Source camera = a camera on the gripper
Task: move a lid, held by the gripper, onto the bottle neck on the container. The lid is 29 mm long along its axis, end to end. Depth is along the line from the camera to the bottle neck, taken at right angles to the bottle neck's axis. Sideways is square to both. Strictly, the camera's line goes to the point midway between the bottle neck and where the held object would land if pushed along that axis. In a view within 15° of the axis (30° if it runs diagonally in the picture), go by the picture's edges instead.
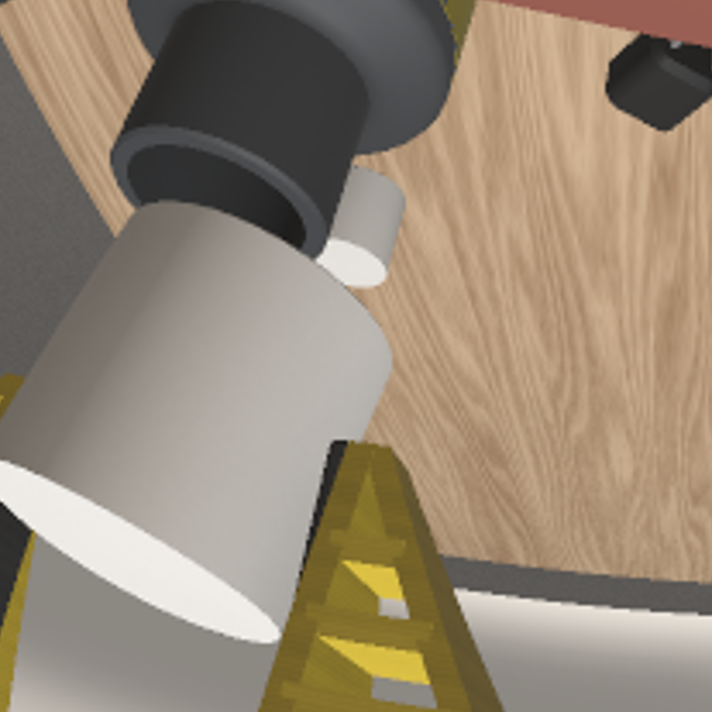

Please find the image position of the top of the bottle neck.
(214, 206)
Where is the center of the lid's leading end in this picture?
(255, 303)
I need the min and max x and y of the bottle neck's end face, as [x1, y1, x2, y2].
[112, 133, 321, 269]
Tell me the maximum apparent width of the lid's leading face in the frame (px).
302 px
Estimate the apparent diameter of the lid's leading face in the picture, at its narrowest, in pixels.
125 px
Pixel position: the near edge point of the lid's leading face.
(283, 238)
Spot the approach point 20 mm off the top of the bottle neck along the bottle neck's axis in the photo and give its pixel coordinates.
(148, 389)
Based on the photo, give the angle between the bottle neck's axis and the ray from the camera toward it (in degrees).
62°
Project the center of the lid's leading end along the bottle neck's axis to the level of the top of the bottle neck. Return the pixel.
(275, 243)
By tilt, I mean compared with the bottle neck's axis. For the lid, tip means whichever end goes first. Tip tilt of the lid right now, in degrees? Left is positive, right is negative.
-9°
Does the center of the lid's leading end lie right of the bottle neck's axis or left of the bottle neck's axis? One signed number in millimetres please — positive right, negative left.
6.8
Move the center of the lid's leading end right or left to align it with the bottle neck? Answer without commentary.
Left
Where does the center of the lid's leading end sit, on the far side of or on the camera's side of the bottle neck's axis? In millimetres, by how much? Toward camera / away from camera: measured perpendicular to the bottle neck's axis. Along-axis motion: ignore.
Far side, 2.2 mm
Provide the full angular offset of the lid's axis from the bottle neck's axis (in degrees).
9°
